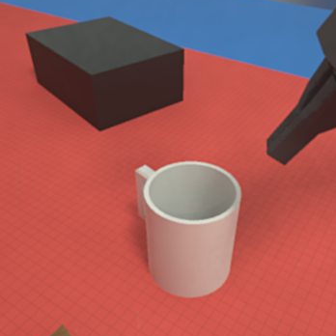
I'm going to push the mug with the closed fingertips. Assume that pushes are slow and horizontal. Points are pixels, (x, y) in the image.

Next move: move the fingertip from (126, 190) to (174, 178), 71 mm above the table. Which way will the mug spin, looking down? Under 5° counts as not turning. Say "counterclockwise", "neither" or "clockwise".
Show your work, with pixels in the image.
In the image, it goes mostly right.
The center of mass is at (185, 230). Projected to the push's height, it's at (186, 203).
The push's line passes above the center of mass.
Pushing right, above the center of mass, turns it clockwise.
Answer: clockwise
